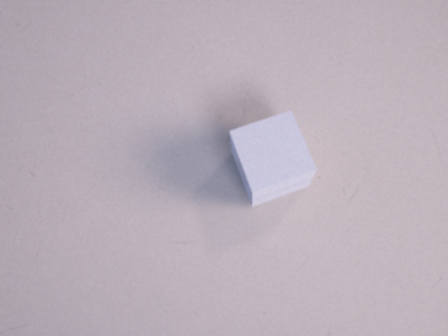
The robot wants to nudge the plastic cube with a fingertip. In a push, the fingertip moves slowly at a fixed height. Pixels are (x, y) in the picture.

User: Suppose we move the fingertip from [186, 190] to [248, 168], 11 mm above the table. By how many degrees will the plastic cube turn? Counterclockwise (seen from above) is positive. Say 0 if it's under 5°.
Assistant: 0
